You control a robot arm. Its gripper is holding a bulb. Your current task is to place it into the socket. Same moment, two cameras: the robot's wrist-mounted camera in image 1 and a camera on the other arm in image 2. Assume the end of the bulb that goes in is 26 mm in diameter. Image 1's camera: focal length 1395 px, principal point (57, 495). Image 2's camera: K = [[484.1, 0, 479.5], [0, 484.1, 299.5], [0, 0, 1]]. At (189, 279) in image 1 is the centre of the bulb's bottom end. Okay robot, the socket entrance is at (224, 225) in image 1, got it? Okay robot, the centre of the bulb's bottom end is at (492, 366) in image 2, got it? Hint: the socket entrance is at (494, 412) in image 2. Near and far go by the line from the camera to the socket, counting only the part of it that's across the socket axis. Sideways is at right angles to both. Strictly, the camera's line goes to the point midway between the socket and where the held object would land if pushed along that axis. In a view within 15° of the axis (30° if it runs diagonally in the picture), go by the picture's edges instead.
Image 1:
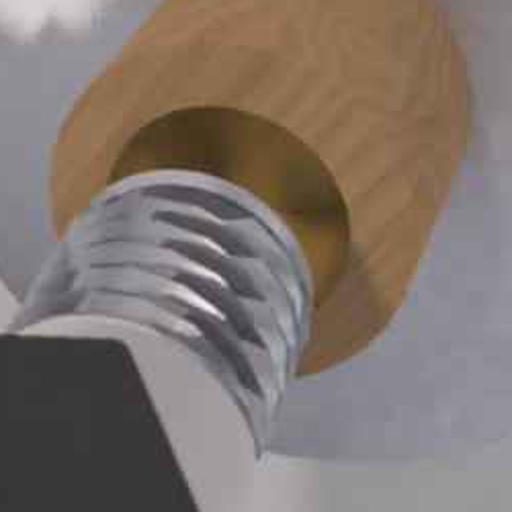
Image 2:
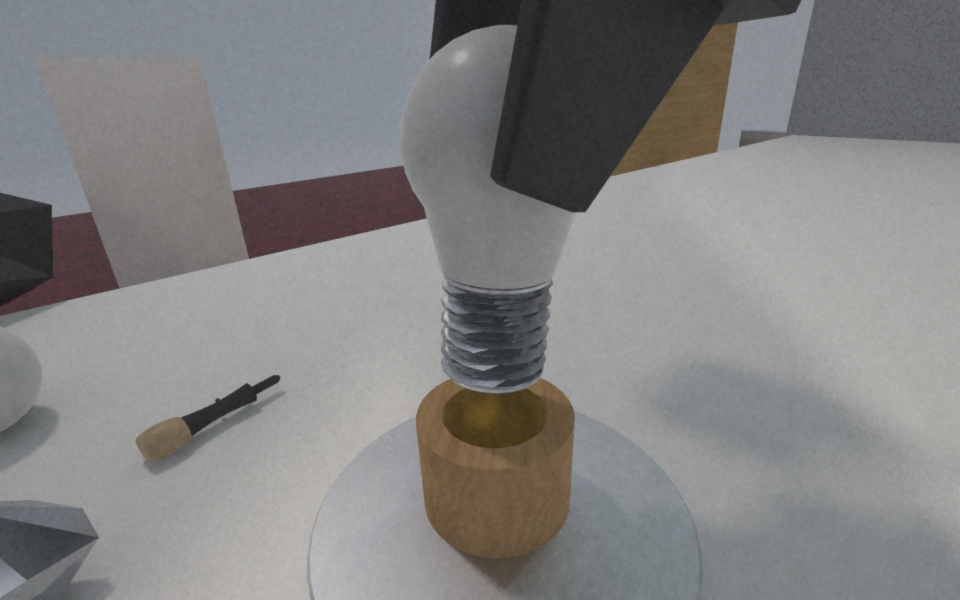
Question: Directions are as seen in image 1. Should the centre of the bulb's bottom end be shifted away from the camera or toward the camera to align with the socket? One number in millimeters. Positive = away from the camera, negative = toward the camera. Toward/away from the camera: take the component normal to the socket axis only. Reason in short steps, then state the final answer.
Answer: Image 1: leading end at (189, 279), socket at (224, 225)
Image 2: leading end at (492, 366), socket at (494, 412)
Let g be the gap along the axis, d the offset away from image 1's camera, and s the offset to the right in image 1
s ≈ -0.1 mm
In image 1 it looks 6.3 mm out along the axis: 0.58 g + 0.82 d = 6.3
In image 2 it looks 10.9 mm out along the axis: 0.79 g - 0.61 d + 0.02 s = 10.9
Solving: g = 12.8 mm, d = -1.3 mm
Answer: +1.3
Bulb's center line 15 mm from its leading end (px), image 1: (145, 369)
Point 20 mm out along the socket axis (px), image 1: (159, 330)
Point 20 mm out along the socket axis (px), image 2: (493, 343)
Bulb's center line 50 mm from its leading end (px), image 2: (502, 158)
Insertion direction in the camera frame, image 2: [0.03, 0.91, 0.41]
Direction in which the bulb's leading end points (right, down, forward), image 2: [-0.03, 0.92, 0.39]
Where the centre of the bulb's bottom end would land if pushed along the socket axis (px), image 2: (494, 408)
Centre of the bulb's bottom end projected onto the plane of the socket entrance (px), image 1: (229, 215)

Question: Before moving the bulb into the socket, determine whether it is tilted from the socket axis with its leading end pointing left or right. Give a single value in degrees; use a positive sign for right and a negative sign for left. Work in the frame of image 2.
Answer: -4

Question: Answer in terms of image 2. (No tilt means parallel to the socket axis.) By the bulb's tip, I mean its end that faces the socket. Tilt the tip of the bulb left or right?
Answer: Right
